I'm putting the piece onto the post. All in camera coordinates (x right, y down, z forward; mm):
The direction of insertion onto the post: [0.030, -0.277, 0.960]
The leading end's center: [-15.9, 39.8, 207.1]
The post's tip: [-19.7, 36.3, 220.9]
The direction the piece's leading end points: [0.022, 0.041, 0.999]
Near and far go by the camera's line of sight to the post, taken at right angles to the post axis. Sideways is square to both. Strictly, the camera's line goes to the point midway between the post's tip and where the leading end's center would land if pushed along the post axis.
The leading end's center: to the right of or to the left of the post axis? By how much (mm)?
4.0 mm right
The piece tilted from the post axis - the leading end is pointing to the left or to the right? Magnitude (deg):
4 degrees right
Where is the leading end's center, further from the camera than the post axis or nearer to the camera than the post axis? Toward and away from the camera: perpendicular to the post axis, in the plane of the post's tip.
nearer
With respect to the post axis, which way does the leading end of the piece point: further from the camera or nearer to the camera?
further
